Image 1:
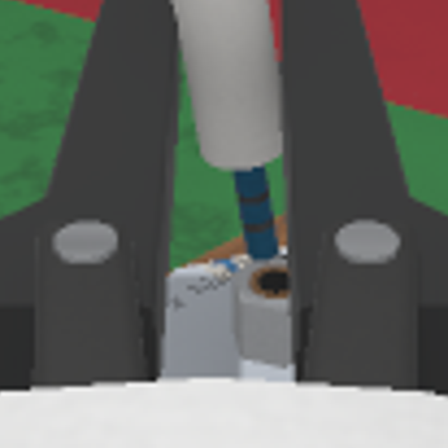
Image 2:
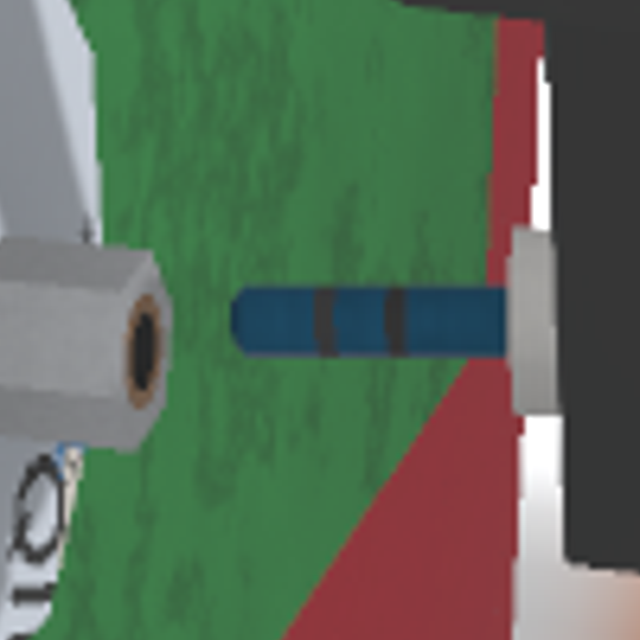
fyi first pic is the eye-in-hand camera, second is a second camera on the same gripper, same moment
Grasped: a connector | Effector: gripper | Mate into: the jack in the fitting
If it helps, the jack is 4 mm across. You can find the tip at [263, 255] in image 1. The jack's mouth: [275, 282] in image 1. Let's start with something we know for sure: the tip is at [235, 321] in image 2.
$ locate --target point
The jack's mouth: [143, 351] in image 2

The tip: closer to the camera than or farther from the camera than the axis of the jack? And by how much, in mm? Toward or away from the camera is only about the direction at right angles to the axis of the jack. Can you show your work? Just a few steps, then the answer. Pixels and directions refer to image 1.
Image 1: tip at [263, 255], jack at [275, 282]
Image 2: tip at [235, 321], jack at [143, 351]
Let g be the gap along the axis, d the offset away from image 1's camera, and s the offset to the right in image 1
s ≈ -1.3 mm
In image 1 it looks 2.8 mm out along the axis: 0.79 g + 0.61 d = 2.8
In image 2 it looks -2.0 mm across the axis (down is positive): 0.69 d + 0.73 s = -2.0
Solving: g = 4.7 mm, d = -1.5 mm
=> closer, 1.5 mm

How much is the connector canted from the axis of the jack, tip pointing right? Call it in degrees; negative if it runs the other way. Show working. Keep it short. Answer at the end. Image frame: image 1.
Tip at [263, 255]
20 mm back along its center line: [236, 93]
If it were straight, that would be at [263, 91]
The difference has a component of 27.6 px left
At about 9.98 px/mm, that's 27.6 / 9.98 = 2.8 mm
Its rear end leans asin(2.8 / 20) = 8° that way, so its tip points right
=> +8

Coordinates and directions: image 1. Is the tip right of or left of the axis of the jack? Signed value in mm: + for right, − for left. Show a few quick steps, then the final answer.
Tip at [263, 255], jack at [275, 282]
Gap along the axis ≈ 4.7 mm
Pushed straight in, it lands at [263, 290]
Its miss has a component of 12.2 px left
Scale that way ≈ 9.25 px/mm
Offset = 12.2 / 9.25 = 1.3 mm
=> -1.3
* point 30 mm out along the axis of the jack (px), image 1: [276, 36]
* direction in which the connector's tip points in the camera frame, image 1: [0.15, 0.87, 0.47]
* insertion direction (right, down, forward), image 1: [0.01, 0.88, 0.47]
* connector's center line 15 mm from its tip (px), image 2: [535, 321]
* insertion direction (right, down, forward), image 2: [-0.99, -0.13, 0.09]
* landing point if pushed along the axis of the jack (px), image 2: [144, 311]
